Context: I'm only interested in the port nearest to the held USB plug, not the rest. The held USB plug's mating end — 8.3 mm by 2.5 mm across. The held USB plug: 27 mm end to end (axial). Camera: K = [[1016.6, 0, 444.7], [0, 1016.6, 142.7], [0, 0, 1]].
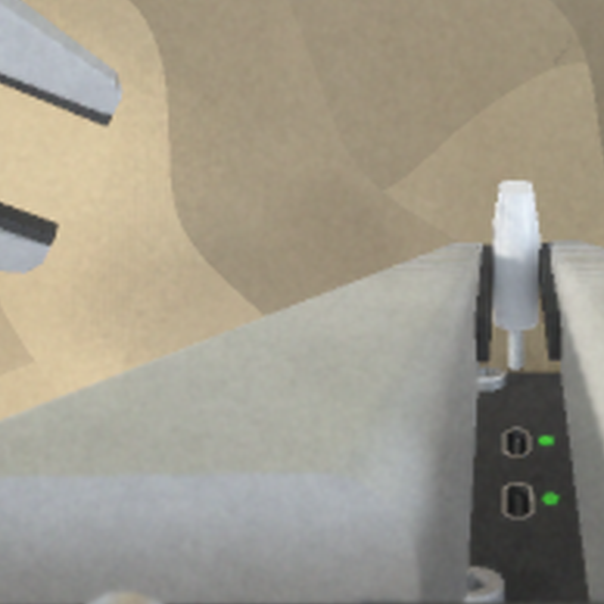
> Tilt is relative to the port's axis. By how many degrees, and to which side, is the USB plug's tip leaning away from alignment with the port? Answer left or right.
2 degrees, left
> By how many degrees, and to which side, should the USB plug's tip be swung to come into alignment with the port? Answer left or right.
2 degrees, right
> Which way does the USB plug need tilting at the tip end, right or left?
Right
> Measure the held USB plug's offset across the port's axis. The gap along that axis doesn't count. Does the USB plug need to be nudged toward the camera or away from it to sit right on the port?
Toward it
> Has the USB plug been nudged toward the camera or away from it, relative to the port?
Away from it
